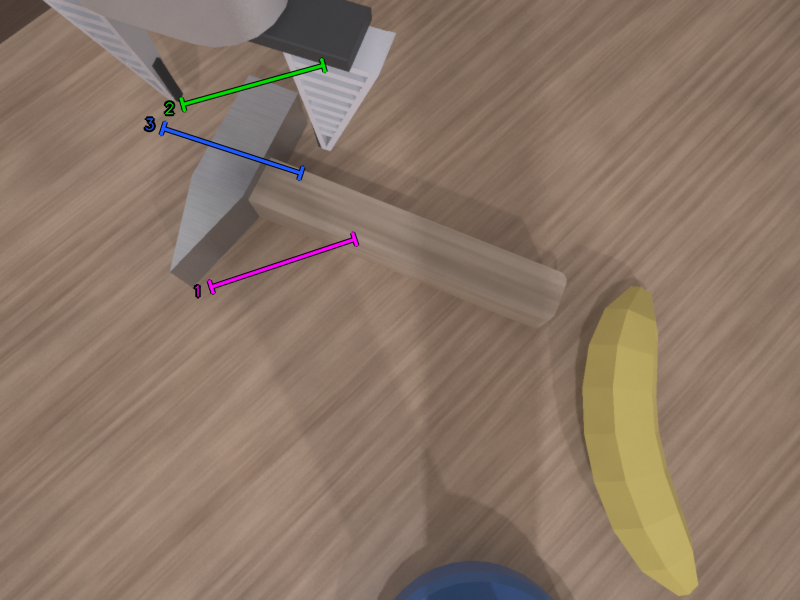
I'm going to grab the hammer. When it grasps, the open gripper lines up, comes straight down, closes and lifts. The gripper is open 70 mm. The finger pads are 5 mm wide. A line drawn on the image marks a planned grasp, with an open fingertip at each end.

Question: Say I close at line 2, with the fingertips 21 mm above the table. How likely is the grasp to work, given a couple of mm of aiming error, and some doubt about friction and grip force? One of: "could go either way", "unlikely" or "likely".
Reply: unlikely
